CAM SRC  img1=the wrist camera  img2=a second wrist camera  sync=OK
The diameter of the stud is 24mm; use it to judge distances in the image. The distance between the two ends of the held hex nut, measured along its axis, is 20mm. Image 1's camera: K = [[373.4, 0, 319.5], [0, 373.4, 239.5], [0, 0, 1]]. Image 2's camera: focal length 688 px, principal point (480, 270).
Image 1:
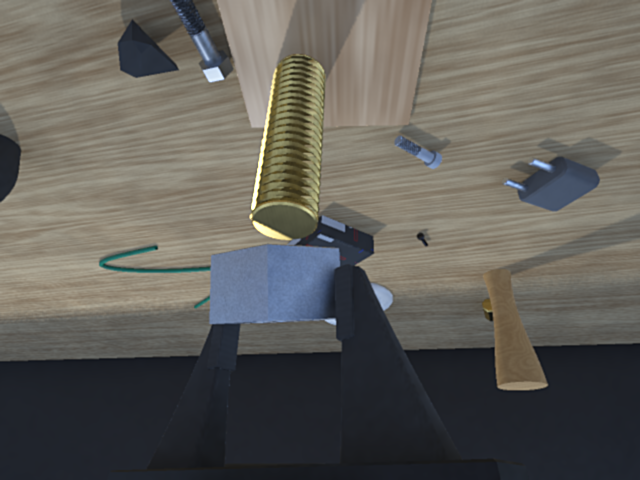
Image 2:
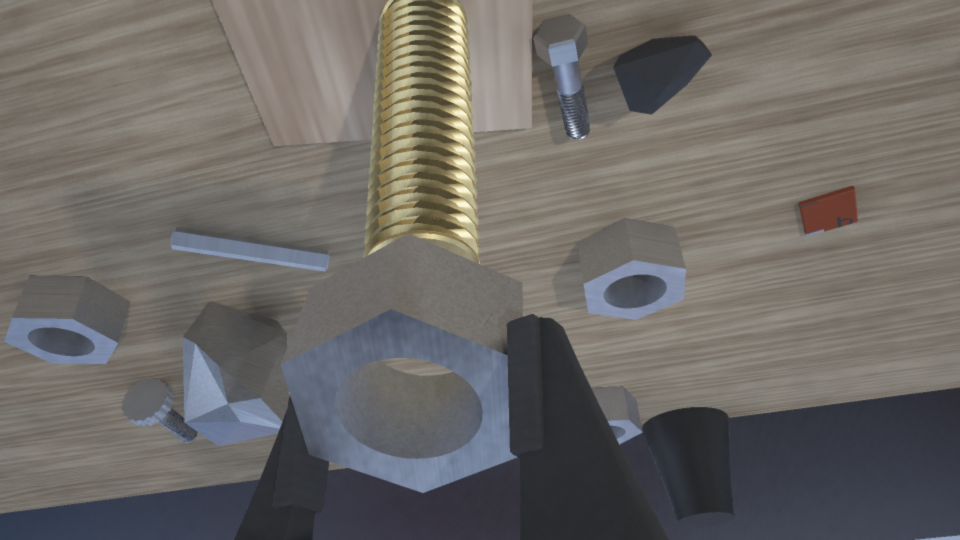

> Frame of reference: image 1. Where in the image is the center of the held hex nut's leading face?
(280, 257)
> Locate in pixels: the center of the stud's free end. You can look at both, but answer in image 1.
(284, 223)
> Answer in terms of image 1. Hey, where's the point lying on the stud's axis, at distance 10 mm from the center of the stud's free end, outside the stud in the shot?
(281, 248)
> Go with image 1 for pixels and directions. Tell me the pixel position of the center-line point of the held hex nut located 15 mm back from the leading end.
(281, 304)
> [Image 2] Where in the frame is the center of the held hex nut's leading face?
(422, 329)
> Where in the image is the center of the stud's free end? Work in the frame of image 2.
(422, 271)
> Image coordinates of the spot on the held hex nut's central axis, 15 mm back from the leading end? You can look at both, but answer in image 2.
(412, 387)
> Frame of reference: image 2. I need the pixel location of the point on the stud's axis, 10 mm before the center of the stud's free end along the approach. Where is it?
(421, 313)
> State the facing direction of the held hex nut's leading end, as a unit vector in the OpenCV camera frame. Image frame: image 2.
[0.04, -0.60, 0.80]
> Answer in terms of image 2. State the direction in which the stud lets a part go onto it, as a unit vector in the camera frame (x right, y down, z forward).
[-0.04, -0.82, 0.57]
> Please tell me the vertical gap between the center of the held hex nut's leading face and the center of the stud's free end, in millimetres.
13
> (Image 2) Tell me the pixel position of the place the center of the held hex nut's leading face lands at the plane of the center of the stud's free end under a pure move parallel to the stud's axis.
(422, 271)
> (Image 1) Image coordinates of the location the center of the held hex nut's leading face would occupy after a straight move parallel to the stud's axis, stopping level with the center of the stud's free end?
(284, 223)
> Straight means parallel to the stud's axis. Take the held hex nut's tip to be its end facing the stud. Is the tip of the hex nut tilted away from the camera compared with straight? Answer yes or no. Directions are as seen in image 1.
no
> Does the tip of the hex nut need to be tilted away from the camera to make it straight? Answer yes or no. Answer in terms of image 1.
yes
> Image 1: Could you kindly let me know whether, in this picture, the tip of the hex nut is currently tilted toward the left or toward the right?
The tip is tilted toward the left.
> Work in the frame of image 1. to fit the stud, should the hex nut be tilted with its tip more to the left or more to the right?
right
